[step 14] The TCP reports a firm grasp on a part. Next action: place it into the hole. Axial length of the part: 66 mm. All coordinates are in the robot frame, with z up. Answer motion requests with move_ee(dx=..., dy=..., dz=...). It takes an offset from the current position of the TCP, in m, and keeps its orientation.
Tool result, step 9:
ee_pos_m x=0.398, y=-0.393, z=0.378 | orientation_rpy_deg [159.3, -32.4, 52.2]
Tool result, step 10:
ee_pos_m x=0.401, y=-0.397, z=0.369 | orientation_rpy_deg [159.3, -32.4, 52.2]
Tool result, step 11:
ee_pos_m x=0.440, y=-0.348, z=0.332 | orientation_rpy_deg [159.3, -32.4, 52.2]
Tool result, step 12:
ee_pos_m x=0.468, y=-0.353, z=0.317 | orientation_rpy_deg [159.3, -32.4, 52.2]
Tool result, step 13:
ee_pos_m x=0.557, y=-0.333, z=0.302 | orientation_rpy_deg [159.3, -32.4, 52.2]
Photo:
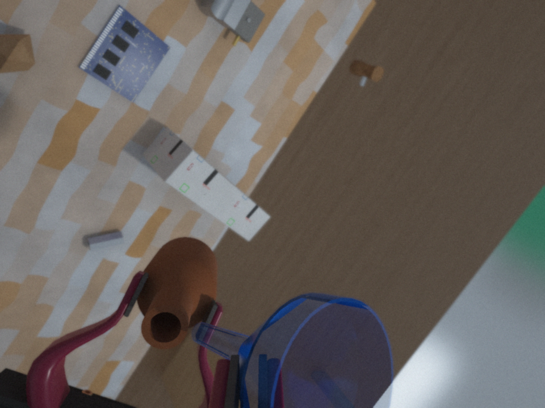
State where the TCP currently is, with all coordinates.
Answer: x=0.557, y=-0.333, z=0.302

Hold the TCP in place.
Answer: move_ee(dx=0.000, dy=0.000, dz=0.000)

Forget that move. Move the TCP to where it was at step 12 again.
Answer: move_ee(dx=-0.089, dy=-0.020, dz=0.015)
